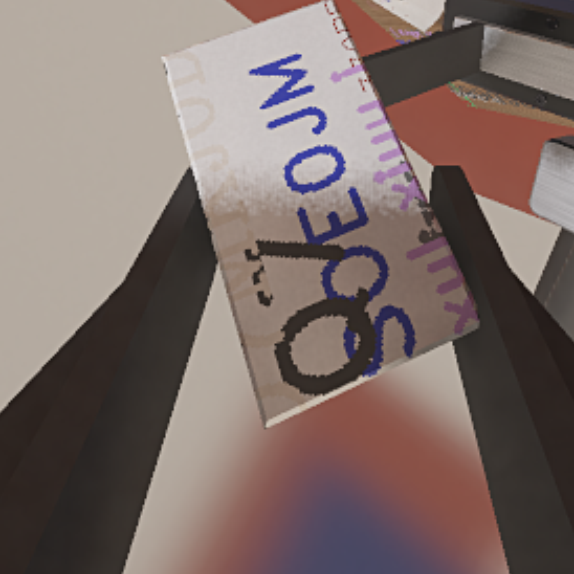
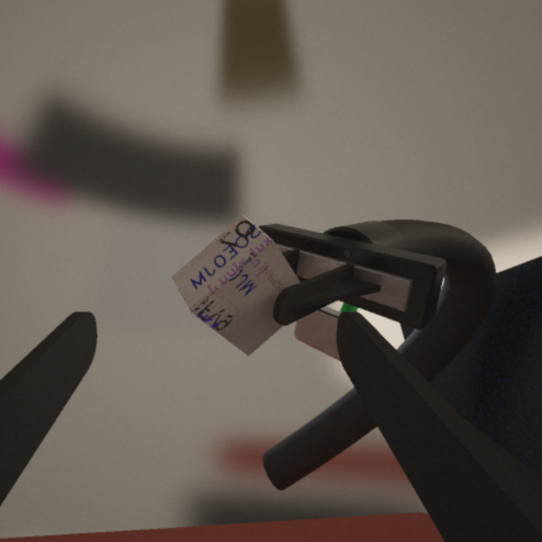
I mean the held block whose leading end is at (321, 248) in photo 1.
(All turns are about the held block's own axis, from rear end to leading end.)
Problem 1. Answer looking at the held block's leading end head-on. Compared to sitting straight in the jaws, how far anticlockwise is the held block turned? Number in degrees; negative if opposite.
-22

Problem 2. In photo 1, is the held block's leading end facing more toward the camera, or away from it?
away

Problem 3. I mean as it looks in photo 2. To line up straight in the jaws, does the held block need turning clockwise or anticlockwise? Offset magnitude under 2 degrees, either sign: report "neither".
anticlockwise

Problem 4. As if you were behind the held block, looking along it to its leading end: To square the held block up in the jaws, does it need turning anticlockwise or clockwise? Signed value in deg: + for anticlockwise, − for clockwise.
-22

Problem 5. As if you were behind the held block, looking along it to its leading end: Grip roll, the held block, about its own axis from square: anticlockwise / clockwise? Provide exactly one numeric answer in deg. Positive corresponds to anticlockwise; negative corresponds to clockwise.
22
